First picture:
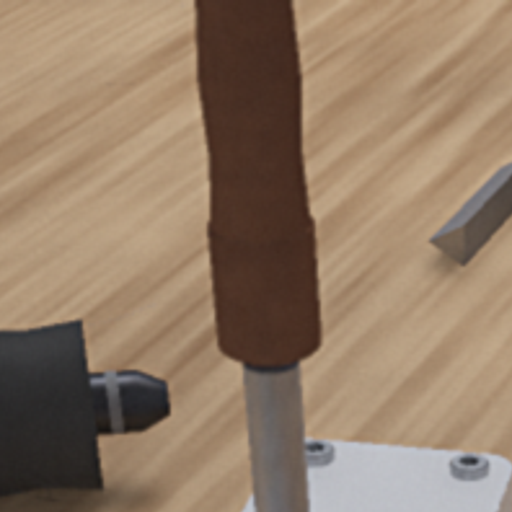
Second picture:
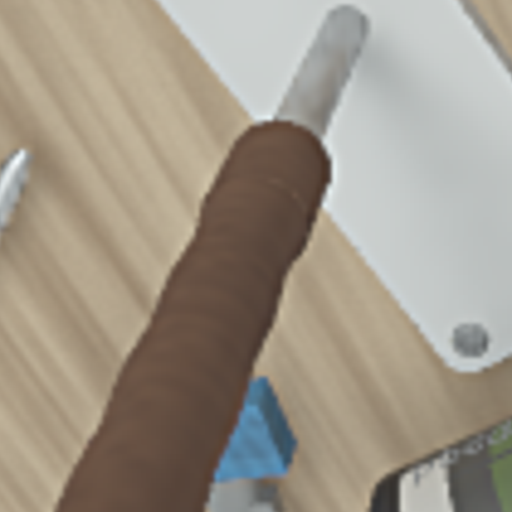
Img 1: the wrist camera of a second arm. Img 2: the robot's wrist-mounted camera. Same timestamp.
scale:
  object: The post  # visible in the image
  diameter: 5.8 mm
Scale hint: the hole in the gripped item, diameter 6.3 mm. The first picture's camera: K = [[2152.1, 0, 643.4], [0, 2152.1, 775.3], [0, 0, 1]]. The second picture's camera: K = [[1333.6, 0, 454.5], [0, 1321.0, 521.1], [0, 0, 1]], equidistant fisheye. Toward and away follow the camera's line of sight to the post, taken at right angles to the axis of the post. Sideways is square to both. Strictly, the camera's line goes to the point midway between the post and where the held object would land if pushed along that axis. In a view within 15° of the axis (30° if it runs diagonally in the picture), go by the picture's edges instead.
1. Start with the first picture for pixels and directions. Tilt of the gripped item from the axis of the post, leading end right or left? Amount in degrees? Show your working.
Leading end at (270, 345)
30 mm back along its center line: (247, 41)
If it were straight, that would be at (247, 41)
The difference has a component of 0.2 px left
At about 11.06 px/mm, that's 0.2 / 11.06 = 0.0 mm
Its rear end leans asin(0.0 / 30) = 0° that way
Final answer: 0 deg
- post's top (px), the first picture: (271, 361)
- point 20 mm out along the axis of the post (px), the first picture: (256, 166)
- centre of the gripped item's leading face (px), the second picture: (280, 165)
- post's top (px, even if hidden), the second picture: (284, 159)
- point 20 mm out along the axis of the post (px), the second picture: (241, 254)
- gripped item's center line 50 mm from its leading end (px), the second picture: (144, 479)
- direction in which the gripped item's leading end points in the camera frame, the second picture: [0.08, -0.65, 0.76]
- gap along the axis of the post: 1.7 mm
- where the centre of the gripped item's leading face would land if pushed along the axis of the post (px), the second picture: (284, 158)
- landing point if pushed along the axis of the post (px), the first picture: (271, 361)
